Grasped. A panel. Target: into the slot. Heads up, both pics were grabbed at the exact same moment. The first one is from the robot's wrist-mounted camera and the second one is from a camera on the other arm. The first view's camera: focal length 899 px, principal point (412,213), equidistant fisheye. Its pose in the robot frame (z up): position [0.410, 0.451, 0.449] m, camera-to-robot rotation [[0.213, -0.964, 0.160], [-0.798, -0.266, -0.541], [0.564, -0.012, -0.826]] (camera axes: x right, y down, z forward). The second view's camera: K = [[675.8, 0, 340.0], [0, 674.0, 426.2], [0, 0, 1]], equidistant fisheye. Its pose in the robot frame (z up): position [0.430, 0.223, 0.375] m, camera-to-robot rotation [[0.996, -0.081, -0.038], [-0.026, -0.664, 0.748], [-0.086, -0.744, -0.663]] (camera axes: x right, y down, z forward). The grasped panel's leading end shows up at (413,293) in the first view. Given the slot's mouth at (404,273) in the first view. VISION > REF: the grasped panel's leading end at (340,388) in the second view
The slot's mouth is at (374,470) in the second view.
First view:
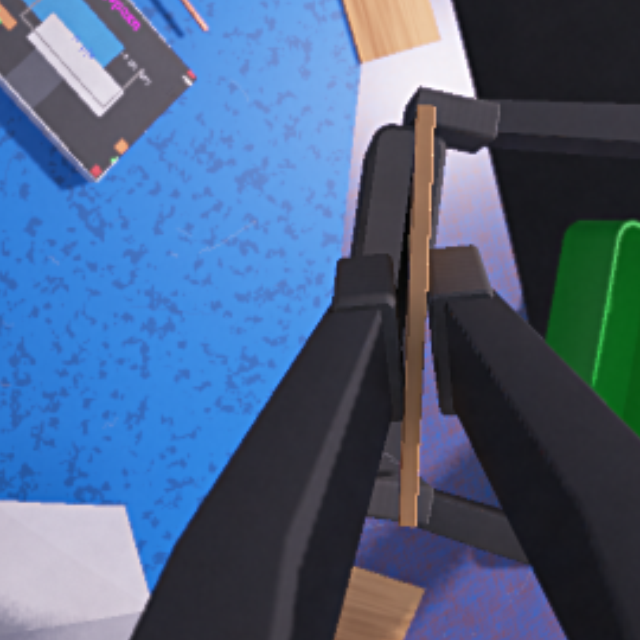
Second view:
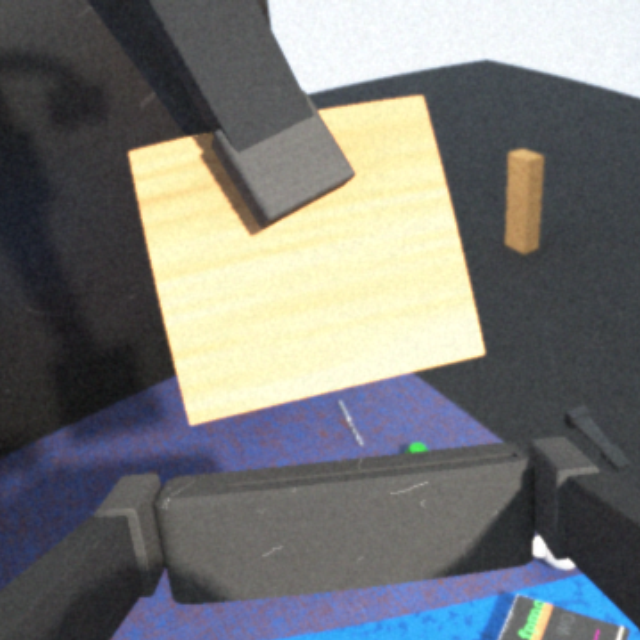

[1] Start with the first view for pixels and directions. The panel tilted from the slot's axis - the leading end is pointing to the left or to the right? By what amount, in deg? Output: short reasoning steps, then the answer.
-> Leading end at (413,293)
50 mm back along its center line: (415,314)
If it were straight, that would be at (454,280)
The difference has a component of 38.0 px to the left
At about 5.88 px/mm, that's 38.0 / 5.88 = 6.5 mm
Its tail end leans asin(6.5 / 50) = 7° that way, so its leading end points to the right
So: 7° right

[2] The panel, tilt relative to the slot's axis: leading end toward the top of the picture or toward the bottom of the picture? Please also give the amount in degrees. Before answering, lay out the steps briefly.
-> Leading end at (413,293)
50 mm back along its center line: (415,314)
If it were straight, that would be at (454,280)
The difference has a component of 33.7 px toward the bottom of the picture
At about 5.94 px/mm, that's 33.7 / 5.94 = 5.7 mm
Its tail end leans asin(5.7 / 50) = 7° that way, so its leading end points toward the top of the picture
So: 7° up

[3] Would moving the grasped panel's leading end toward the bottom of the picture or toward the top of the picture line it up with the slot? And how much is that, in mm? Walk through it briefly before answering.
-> Leading end at (413,293), slot at (404,273)
Gap along the axis ≈ 19.7 mm
Pushed straight in, it lands at (401,297)
Its miss has a component of 24.1 px toward the bottom of the picture
Scale that way ≈ 4.07 px/mm
Offset = 24.1 / 4.07 = 5.9 mm
So: 5.9 mm up

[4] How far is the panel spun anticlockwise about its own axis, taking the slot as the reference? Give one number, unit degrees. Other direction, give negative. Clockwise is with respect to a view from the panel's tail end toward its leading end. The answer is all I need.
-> +5

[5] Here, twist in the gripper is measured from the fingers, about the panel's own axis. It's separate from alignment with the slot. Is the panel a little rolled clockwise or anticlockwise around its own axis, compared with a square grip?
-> Clockwise

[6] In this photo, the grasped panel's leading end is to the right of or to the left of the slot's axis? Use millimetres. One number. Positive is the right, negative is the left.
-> -0.7
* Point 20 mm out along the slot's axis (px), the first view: (416,267)
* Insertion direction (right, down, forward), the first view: [-0.14, 0.13, 0.98]
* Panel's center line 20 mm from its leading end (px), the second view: (319,298)
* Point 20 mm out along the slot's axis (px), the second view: (367,384)
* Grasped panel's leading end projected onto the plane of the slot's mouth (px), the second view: (348,473)

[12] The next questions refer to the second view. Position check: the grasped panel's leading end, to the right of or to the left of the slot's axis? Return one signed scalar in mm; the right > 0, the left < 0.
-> -6.0

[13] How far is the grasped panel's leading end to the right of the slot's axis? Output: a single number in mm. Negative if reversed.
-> -6.0
